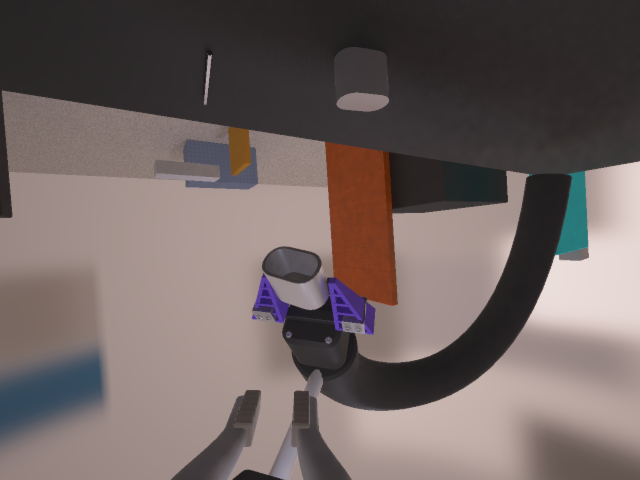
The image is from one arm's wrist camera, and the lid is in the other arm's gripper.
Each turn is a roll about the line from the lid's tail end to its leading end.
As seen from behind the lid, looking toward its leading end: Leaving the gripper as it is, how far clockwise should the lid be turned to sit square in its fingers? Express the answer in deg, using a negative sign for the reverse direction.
13

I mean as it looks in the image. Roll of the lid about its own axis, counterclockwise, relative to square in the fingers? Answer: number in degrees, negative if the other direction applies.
-13

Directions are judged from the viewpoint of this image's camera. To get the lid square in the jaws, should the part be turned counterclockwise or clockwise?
Counterclockwise
